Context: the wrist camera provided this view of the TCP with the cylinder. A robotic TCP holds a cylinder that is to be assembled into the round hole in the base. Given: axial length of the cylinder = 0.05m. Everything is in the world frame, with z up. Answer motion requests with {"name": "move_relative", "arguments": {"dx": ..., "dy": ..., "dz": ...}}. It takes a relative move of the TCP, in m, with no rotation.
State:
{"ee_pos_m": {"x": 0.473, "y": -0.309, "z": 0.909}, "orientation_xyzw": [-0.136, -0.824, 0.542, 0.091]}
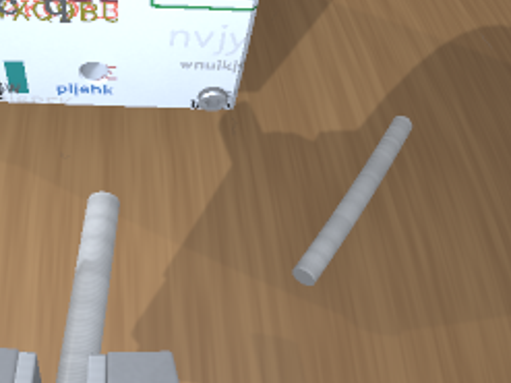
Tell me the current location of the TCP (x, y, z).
{"x": 0.473, "y": -0.309, "z": 0.909}

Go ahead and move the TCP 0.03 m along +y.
{"name": "move_relative", "arguments": {"dx": 0.000, "dy": 0.030, "dz": 0.000}}
